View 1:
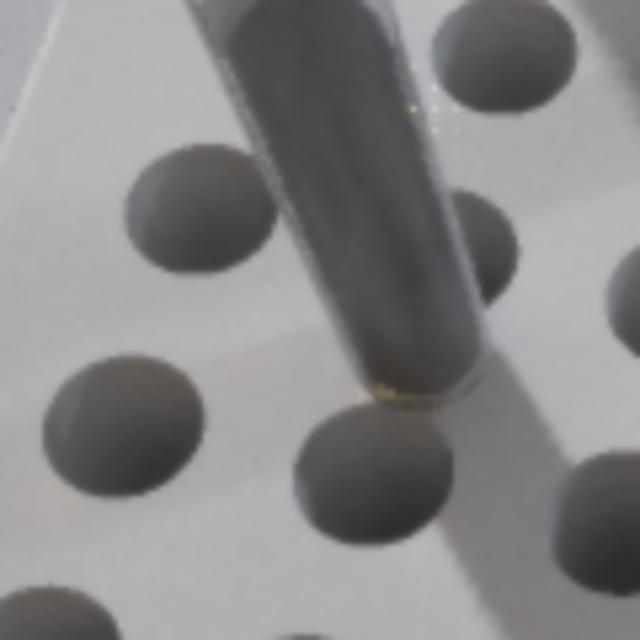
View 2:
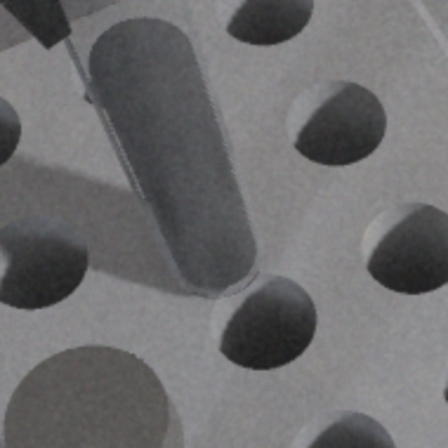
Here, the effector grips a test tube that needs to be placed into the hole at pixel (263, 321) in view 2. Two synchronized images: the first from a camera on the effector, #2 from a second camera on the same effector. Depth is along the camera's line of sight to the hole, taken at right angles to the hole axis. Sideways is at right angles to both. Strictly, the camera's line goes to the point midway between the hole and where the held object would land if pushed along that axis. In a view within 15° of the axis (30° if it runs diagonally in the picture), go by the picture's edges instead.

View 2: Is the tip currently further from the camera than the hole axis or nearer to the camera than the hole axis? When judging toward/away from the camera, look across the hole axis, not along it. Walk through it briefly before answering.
View 2: tip at (217, 258), hole at (263, 321)
View 1: tip at (422, 351), hole at (441, 254)
Let g be the gap along the axis, d the offset away from view 2's camera, and s the offset to the right in view 2
s ≈ -2.9 mm
In view 2 it looks 10.1 mm out along the axis: 0.43 g + 0.9 d + 0.02 s = 10.1
In view 1 it looks -7.8 mm out along the axis: 0.52 g - 0.66 d + 0.54 s = -7.8
Solving: g = 1.5 mm, d = 10.6 mm
Answer: further
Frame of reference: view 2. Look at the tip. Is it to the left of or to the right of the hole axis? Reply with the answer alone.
left
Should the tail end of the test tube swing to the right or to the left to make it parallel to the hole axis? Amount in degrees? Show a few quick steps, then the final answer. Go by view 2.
Tip at (217, 258)
50 mm back along its center line: (134, 42)
If it were straight, that would be at (135, 41)
The difference has a component of 1.4 px to the left
At about 9.88 px/mm, that's 1.4 / 9.88 = 0.1 mm
Its tail end leans asin(0.1 / 50) = 0° that way
Answer: 0°
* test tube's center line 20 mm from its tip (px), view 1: (380, 240)
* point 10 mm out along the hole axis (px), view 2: (252, 289)
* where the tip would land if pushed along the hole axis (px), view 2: (219, 262)
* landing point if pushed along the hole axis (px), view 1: (424, 358)
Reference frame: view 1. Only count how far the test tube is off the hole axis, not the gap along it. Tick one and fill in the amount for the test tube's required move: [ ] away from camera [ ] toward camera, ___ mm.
Away from camera, 9.9 mm
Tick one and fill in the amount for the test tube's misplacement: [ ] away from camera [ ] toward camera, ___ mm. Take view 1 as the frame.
Toward camera, 9.9 mm
